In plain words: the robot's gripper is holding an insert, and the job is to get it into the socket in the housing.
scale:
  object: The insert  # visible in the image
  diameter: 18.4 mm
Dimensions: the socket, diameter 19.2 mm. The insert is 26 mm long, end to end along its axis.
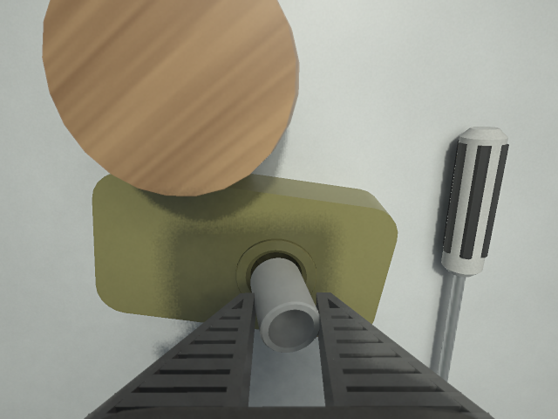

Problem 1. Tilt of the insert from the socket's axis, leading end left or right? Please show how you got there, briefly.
Leading end at (275, 280)
20 mm back along its center line: (287, 316)
If it were straight, that would be at (274, 315)
The difference has a component of 12.6 px right
At about 3.26 px/mm, that's 12.6 / 3.26 = 3.9 mm
Its tail end leans asin(3.9 / 20) = 11° that way, so its leading end points left
Answer: Left
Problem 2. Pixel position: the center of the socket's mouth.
(276, 277)
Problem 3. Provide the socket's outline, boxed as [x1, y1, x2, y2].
[250, 254, 302, 300]
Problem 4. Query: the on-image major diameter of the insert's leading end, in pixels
51 px
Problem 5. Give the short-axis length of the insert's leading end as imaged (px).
43 px
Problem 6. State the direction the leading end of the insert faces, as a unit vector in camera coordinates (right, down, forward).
[-0.18, -0.36, 0.92]
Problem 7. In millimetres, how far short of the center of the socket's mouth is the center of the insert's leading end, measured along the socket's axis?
1.9 mm
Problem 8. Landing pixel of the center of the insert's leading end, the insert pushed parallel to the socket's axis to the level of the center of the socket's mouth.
(275, 277)
